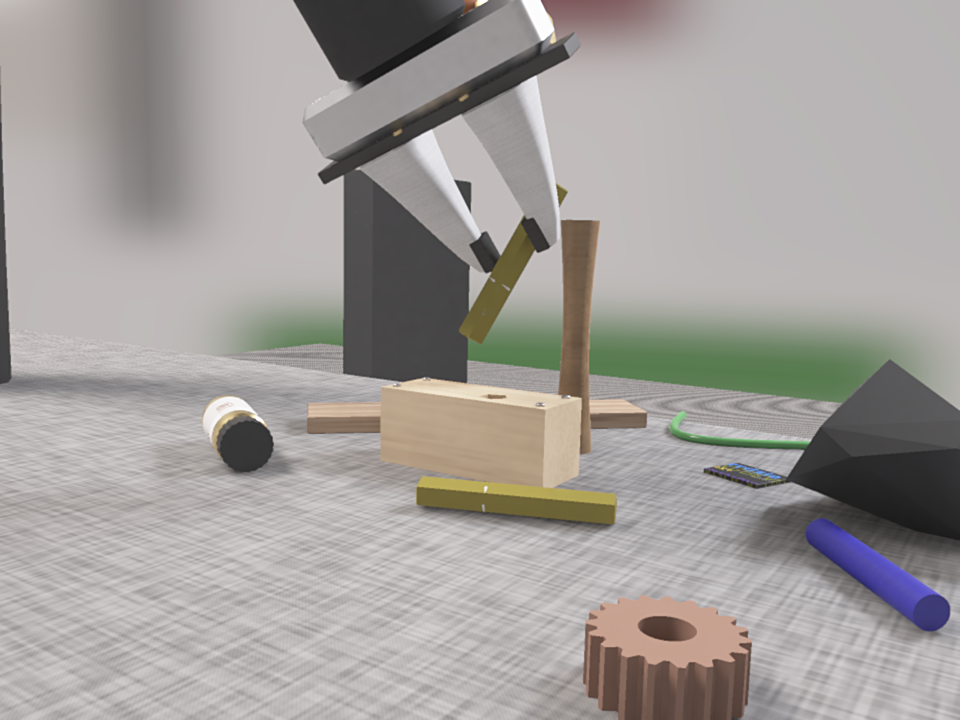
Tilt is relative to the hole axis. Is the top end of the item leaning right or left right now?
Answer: Right
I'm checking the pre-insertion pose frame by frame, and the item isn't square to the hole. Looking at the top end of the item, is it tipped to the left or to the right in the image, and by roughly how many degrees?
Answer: To the right, about 28°
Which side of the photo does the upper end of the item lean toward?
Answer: The right.
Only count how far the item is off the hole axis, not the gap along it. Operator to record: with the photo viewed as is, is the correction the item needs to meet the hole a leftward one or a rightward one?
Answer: Rightward
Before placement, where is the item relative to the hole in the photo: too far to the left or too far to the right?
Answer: It's too far to the left.
